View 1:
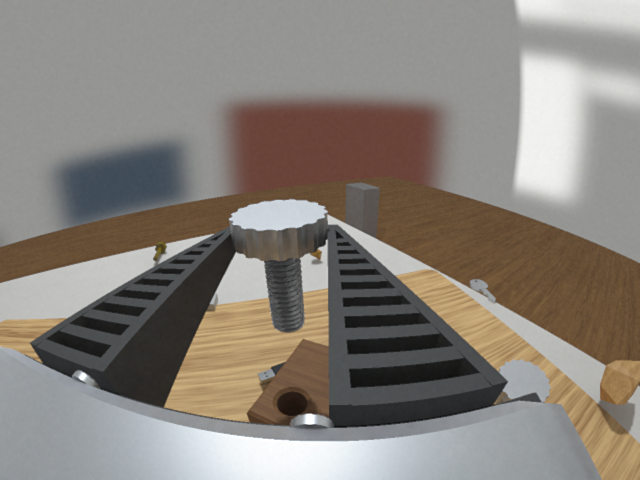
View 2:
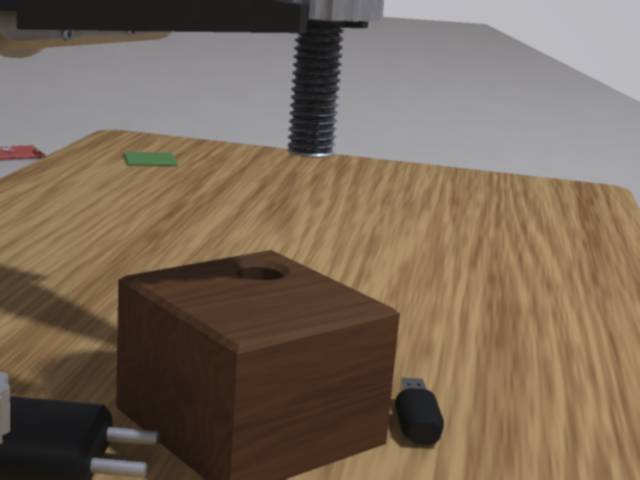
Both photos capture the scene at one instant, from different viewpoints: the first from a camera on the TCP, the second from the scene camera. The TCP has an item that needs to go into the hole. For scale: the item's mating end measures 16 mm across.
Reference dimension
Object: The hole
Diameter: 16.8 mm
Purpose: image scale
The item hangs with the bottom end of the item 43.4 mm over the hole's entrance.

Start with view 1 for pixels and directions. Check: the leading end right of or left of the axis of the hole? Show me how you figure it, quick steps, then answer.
Leading end at [288, 322], hole at [291, 401]
Gap along the axis ≈ 43.4 mm
Pushed straight in, it lands at [294, 379]
Its miss has a component of 4.8 px right
Scale that way ≈ 1.8 px/mm
Offset = 4.8 / 1.8 = 2.7 mm
Answer: Right
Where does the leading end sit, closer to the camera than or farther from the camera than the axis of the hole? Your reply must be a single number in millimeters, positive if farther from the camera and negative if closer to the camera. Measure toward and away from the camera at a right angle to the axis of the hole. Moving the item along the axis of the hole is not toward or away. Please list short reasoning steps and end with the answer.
View 1: leading end at [288, 322], hole at [291, 401]
View 2: leading end at [310, 153], hole at [259, 269]
Let g be the gap along the axis, d the offset away from view 1's camera, and s the offset to the right in view 1
s ≈ 2.6 mm
In view 1 it looks 37.6 mm out along the axis: 0.56 g + 0.83 d - 0.01 s = 37.6
In view 2 it looks 38.3 mm out along the axis: 0.94 g - 0.11 d - 0.31 s = 38.3
Solving: g = 43.5 mm, d = 16.0 mm
Answer: +16.0
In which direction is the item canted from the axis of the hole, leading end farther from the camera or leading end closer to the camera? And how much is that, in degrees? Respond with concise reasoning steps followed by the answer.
If it were straight, the item would be seen about 50° from end-on
It's seen about 50° from end-on
Its back end leans 50 - 50 = 0°
Answer: 0°
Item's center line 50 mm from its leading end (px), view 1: [279, 224]
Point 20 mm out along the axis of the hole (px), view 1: [288, 379]
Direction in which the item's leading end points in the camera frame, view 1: [0.02, 0.92, 0.40]
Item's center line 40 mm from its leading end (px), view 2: [319, 27]
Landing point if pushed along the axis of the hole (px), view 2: [301, 280]
